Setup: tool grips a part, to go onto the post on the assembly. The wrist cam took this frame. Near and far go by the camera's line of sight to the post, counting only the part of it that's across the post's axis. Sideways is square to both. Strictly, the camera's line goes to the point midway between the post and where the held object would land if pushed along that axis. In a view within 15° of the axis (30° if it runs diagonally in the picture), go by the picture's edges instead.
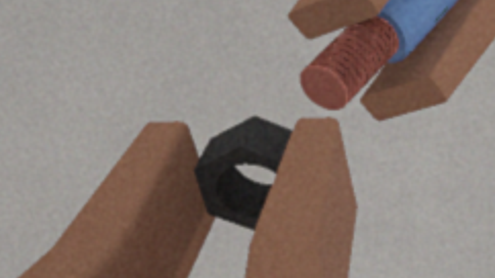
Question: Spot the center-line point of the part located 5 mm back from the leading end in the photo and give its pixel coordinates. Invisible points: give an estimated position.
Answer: (256, 183)
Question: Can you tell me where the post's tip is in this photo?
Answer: (322, 89)
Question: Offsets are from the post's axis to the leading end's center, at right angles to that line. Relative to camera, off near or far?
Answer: Far
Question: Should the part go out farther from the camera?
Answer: No
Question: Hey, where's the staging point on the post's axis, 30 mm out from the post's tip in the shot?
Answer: (178, 235)
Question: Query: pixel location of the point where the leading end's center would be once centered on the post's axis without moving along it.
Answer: (269, 143)
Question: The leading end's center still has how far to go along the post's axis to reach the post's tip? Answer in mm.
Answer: 12.5 mm
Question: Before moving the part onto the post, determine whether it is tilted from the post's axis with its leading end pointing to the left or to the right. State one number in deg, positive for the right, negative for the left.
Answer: -14
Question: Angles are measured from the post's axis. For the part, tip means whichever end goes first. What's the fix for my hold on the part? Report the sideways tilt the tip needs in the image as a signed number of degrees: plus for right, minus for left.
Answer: 14°
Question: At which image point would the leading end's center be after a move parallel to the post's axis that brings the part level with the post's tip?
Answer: (319, 104)
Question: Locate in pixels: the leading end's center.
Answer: (266, 158)
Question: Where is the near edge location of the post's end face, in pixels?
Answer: (335, 76)
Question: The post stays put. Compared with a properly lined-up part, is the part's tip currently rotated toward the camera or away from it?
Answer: The tip is rotated 16° away from the camera.
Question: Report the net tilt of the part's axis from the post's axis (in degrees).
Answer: 21
